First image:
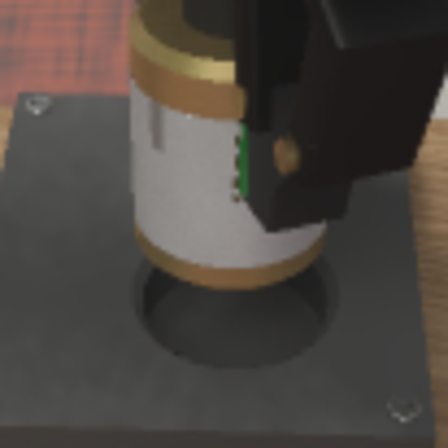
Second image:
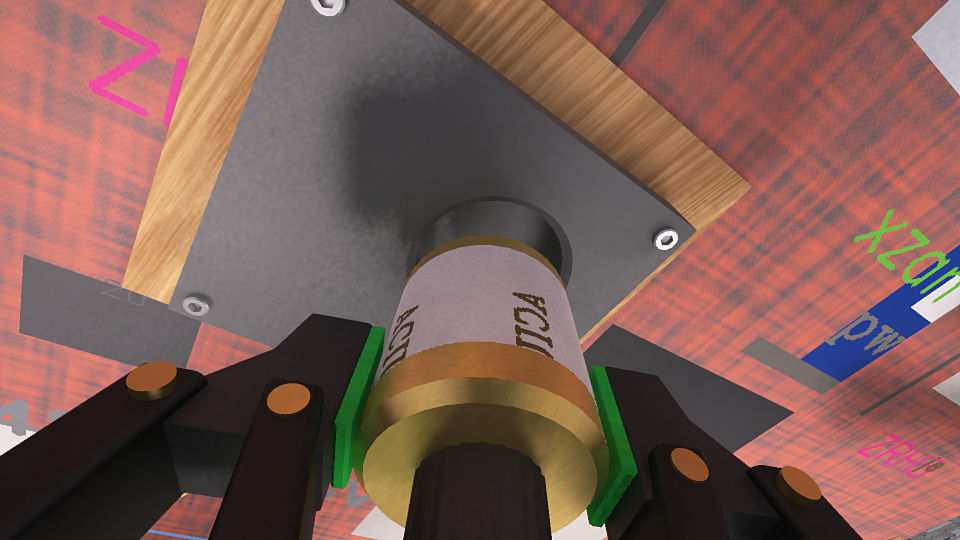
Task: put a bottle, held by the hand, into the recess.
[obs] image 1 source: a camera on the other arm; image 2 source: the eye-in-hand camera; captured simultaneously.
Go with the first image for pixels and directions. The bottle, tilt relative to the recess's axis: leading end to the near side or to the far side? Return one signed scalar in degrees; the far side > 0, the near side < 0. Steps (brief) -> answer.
Leading end at (230, 238)
20 mm back along its center line: (233, 139)
If it were straight, that would be at (232, 147)
The difference has a component of 9.1 px to the far side
At about 3.8 px/mm, that's 9.1 / 3.8 = 2.4 mm
Its back end leans asin(2.4 / 20) = 7° that way, so its leading end points to the near side
=> -7
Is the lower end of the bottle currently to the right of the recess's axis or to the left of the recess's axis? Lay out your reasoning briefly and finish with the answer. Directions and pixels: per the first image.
Leading end at (230, 238), recess at (235, 290)
Gap along the axis ≈ 11.4 mm
Pushed straight in, it lands at (228, 283)
Its miss has a component of 6.8 px left
Scale that way ≈ 5.24 px/mm
Offset = 6.8 / 5.24 = 1.3 mm
=> left
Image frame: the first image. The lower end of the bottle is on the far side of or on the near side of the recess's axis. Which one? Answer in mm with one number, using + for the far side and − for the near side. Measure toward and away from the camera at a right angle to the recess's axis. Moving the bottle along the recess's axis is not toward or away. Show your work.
The first image: leading end at (230, 238), recess at (235, 290)
The second image: leading end at (484, 303), recess at (490, 272)
Let g be the gap along the axis, d the offset away from the first image's camera, and s the offset to the right in the first image
s ≈ -1.3 mm
In the first image it looks 9.4 mm out along the axis: 0.71 g + 0.7 d = 9.4
In the second image it looks 6.4 mm out along the axis: 0.58 g - 0.56 d - 0.6 s = 6.4
Solving: g = 11.4 mm, d = 1.8 mm
=> +1.8
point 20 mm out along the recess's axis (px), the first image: (238, 208)
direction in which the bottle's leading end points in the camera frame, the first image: [-0.02, 0.68, 0.73]
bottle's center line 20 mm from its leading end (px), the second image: (482, 369)
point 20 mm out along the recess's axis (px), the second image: (499, 330)
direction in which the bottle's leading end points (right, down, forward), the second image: [0.03, -0.50, 0.86]
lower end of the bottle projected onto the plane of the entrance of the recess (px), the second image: (480, 273)
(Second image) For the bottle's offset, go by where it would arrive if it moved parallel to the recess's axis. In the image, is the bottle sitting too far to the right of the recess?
No
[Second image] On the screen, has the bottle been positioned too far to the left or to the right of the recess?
It has been positioned too far to the left.
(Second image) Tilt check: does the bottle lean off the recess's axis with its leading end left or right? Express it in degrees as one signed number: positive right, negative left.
+5
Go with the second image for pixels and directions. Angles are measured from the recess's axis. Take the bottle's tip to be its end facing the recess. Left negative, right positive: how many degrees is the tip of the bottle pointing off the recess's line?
5°
